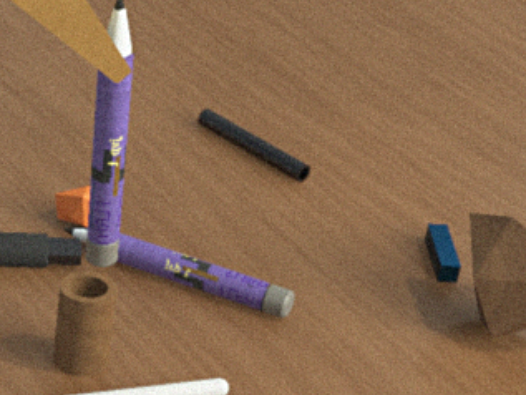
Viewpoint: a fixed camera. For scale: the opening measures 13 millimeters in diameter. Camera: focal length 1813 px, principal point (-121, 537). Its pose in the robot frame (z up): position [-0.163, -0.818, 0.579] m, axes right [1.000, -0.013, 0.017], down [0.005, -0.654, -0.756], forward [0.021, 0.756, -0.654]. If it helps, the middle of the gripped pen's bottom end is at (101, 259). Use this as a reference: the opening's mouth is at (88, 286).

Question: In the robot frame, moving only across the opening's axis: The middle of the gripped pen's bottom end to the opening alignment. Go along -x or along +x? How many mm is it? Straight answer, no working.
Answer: -x, 0.5 mm
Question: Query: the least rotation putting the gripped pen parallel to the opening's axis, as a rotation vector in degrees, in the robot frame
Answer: [-2, 2, 0]
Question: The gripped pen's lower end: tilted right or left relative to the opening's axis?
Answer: Right
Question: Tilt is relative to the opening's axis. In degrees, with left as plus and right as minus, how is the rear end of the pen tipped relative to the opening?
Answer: +2°
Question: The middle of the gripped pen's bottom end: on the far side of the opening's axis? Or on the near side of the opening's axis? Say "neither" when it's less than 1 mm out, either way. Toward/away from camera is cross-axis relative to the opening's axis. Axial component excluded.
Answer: Near side
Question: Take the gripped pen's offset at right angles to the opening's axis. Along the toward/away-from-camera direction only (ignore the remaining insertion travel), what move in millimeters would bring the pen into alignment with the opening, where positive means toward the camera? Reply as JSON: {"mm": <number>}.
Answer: {"mm": -15.2}
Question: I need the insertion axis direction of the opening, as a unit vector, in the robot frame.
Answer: [0.00, 0.00, -1.00]
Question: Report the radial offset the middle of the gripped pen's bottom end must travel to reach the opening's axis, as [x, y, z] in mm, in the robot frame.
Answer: [-0.5, 15.5, 0.0]
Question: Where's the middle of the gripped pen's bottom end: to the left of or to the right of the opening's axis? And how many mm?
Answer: Right, 3.0 mm
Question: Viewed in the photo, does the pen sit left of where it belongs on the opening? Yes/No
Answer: No
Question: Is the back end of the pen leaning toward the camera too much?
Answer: Yes
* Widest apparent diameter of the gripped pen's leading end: 25 px
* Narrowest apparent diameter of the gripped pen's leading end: 14 px
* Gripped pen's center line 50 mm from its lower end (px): (111, 119)
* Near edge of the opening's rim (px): (87, 297)
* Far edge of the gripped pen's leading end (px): (102, 252)
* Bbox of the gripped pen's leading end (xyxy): [88, 252, 114, 267]
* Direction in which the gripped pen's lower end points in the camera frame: [0.02, 0.73, 0.68]
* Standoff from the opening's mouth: 20.1 mm
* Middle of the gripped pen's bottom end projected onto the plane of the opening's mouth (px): (95, 313)
